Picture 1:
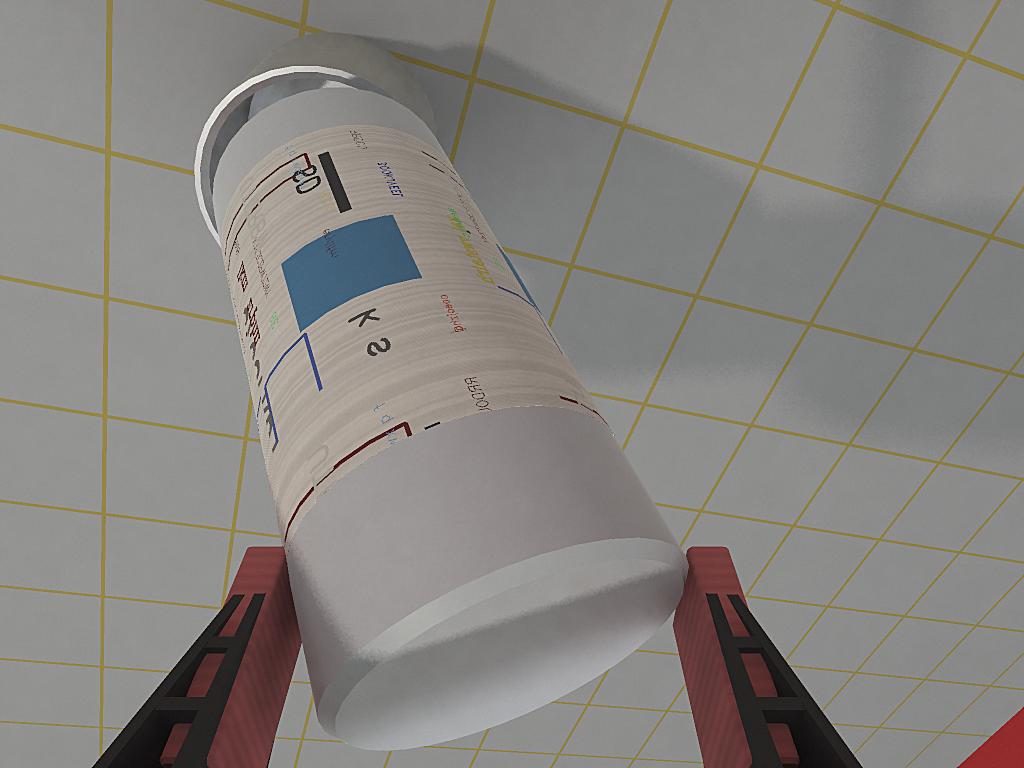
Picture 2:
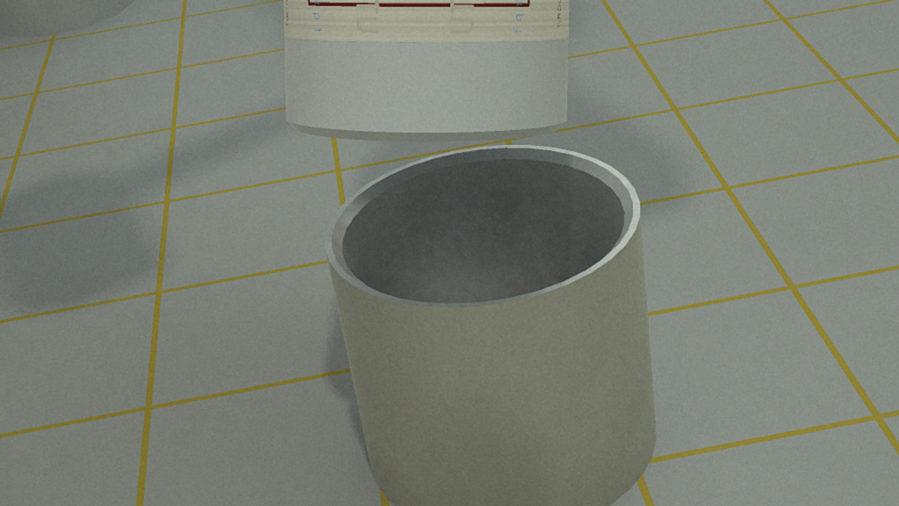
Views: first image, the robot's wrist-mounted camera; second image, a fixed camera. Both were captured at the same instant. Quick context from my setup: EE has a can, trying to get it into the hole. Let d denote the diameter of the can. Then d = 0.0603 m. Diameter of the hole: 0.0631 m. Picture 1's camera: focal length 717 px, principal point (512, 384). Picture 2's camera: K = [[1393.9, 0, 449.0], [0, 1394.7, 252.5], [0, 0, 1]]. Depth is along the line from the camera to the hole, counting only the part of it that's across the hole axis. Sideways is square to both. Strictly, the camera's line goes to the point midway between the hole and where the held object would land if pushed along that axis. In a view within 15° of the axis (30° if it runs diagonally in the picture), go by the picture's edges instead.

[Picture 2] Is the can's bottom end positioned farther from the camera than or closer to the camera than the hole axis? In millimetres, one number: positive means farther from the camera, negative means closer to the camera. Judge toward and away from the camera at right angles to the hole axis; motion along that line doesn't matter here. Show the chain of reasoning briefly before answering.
Picture 2: leading end at (426, 127), hole at (481, 218)
Picture 1: leading end at (336, 196), hole at (322, 195)
Let g be the gap along the axis, d the offset away from picture 2's camera, and s the offset to the right in picture 2
s ≈ -8.8 mm
In picture 2 it looks 21.1 mm out along the axis: 0.87 g + 0.5 d + 0.01 s = 21.1
In picture 1 it looks 3.3 mm across the axis (right is positive): 1.0 d + 0.06 s = 3.3
Solving: g = 22.2 mm, d = 3.8 mm
=> 3.8
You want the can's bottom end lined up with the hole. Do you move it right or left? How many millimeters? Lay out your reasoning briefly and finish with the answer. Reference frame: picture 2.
Leading end at (426, 127), hole at (481, 218)
Gap along the axis ≈ 22.2 mm
Pushed straight in, it lands at (440, 216)
Its miss has a component of 39.8 px left
Scale that way ≈ 4.49 px/mm
Offset = 39.8 / 4.49 = 8.9 mm
=> Right, 8.9 mm
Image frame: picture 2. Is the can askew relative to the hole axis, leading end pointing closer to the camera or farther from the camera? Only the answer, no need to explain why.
Closer
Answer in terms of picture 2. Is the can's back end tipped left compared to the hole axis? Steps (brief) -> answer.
Leading end at (426, 127)
20 mm back along its center line: (426, 33)
If it were straight, that would be at (413, 41)
The difference has a component of 14.3 px right
At about 4.75 px/mm, that's 14.3 / 4.75 = 3.0 mm
Its back end leans asin(3.0 / 20) = 9° that way, so its leading end points left
=> No
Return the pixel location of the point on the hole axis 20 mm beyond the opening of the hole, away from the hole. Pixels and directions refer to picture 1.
(314, 220)
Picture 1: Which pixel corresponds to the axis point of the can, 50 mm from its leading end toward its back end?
(385, 323)
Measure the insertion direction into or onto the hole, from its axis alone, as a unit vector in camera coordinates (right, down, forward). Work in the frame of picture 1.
[-0.11, -0.55, 0.83]
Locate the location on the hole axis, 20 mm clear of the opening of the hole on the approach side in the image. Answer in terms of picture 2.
(469, 138)
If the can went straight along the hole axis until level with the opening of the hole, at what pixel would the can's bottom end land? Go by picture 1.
(342, 171)
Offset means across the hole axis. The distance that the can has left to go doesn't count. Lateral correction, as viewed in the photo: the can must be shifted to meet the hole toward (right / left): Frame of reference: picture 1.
Left
